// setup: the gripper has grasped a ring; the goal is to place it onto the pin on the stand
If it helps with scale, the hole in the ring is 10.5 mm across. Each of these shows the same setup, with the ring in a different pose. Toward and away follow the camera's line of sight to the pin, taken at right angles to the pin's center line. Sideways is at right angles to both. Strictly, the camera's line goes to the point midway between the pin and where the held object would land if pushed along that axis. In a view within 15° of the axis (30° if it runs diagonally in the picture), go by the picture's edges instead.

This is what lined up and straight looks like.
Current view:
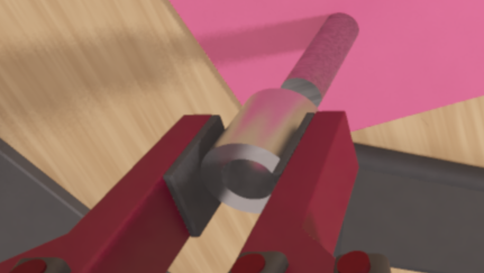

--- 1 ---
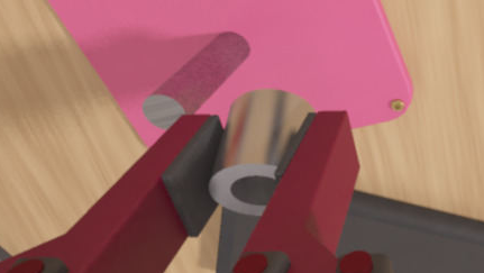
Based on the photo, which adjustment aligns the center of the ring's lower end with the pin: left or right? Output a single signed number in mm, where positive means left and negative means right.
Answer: 18
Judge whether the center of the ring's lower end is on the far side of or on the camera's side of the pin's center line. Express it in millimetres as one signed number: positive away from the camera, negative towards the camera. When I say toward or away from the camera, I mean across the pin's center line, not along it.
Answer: -24
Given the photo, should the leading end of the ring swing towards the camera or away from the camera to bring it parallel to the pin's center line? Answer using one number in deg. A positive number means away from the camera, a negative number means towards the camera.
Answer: 6.6
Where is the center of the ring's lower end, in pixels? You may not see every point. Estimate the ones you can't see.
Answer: [274, 115]
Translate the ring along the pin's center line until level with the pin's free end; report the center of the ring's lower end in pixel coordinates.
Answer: [286, 99]

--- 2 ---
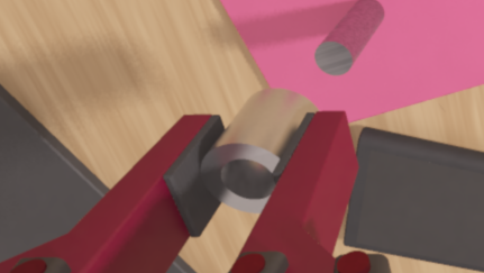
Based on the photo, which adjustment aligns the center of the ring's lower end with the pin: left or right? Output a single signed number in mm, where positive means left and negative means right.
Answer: 0
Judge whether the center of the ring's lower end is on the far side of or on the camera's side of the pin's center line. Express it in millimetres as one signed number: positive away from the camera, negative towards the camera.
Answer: 5
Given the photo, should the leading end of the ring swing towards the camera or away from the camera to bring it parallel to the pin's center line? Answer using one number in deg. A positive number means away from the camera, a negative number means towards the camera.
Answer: 3.9
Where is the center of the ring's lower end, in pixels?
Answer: [284, 121]
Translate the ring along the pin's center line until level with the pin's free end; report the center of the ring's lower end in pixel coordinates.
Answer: [321, 72]

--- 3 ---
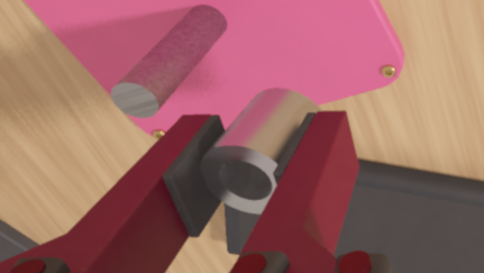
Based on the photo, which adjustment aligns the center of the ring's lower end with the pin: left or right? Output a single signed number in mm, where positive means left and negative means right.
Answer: 28
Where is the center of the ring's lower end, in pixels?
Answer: [289, 120]
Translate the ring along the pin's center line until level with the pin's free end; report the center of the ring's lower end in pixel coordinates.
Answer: [292, 115]

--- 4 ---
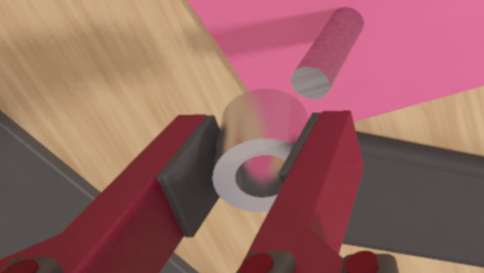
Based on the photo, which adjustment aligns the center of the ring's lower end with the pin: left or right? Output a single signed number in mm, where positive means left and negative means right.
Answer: -4
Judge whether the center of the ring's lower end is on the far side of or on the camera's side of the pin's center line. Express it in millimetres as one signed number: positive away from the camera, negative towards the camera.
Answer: 0
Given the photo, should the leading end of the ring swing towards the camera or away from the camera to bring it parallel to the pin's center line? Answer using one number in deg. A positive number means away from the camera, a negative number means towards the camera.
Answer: -12.9
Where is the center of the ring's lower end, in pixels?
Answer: [266, 122]
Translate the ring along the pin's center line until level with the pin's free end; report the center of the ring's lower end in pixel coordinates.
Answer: [297, 75]

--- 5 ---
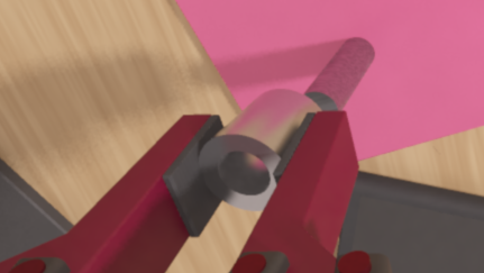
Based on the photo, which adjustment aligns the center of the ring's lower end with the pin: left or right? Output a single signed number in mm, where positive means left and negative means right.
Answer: -3
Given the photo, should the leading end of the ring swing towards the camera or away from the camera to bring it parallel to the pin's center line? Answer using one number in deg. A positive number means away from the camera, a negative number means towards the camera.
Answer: 2.9
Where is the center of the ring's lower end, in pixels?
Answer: [289, 123]
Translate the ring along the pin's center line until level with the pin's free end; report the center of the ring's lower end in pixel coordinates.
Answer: [304, 104]
